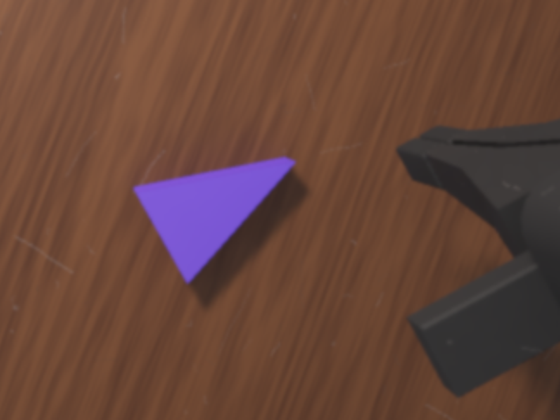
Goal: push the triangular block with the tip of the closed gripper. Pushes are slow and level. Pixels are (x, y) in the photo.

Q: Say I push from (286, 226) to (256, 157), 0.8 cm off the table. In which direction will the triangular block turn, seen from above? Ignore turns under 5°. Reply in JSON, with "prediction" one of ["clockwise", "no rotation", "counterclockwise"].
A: {"prediction": "counterclockwise"}
